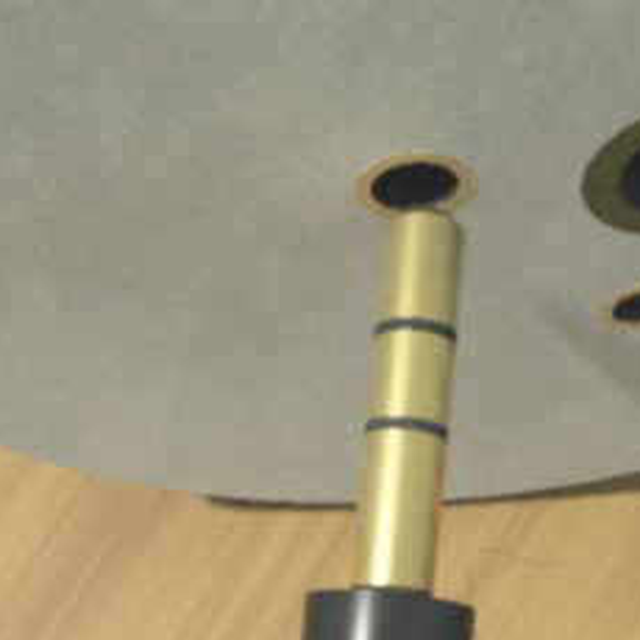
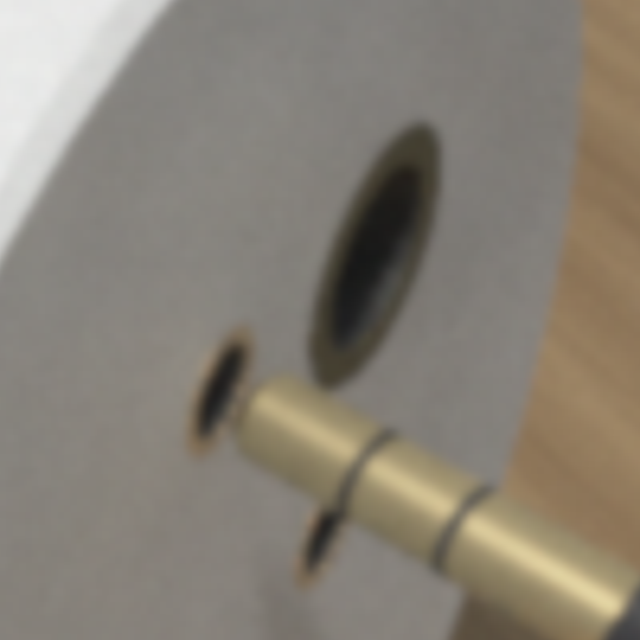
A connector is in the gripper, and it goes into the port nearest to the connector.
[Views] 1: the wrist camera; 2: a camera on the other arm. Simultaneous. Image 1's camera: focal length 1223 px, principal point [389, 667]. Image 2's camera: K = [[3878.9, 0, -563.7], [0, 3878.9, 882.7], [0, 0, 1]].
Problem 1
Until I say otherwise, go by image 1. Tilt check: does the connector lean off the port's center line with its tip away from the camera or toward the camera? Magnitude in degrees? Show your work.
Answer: If it were straight, the connector would be seen about 60° from end-on
It's seen about 65° from end-on
Its tail end leans 65 - 60 = 5° away from the camera, so its tip points toward the camera
Final answer: Toward, 5°

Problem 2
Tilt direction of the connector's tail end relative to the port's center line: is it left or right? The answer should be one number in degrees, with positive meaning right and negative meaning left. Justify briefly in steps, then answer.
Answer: Tip at [426, 219]
30 mm back along its center line: [390, 603]
If it were straight, that would be at [452, 597]
The difference has a component of 63.1 px left
At about 13.5 px/mm, that's 63.1 / 13.5 = 4.7 mm
Its tail end leans asin(4.7 / 30) = 9° that way, so its tip points right
Final answer: -9

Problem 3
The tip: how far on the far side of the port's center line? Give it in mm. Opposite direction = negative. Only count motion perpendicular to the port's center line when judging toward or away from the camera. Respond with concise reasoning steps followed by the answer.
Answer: Image 1: tip at [426, 219], port at [414, 187]
Image 2: tip at [255, 408], port at [220, 391]
Let g be the gap along the axis, d the offset away from image 1's camera, and s the offset to the right in image 1
s ≈ 0.7 mm
In image 1 it looks 2.4 mm out along the axis: 0.85 g + 0.52 d = 2.4
In image 2 it looks 0.2 mm across the axis (down is positive): 0.81 d - 0.59 s = 0.2
Solving: g = 2.4 mm, d = 0.8 mm
Final answer: 0.8
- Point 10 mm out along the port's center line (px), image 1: [422, 308]
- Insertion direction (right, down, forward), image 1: [-0.06, -0.98, 0.18]
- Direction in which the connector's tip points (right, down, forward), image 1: [0.09, -0.99, 0.08]
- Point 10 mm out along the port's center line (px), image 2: [358, 442]
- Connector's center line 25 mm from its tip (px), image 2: [574, 595]
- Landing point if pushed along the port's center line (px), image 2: [224, 397]
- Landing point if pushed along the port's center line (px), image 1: [424, 192]

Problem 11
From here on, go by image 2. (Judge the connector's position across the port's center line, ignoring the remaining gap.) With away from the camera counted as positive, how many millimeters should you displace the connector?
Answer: -1.1 mm
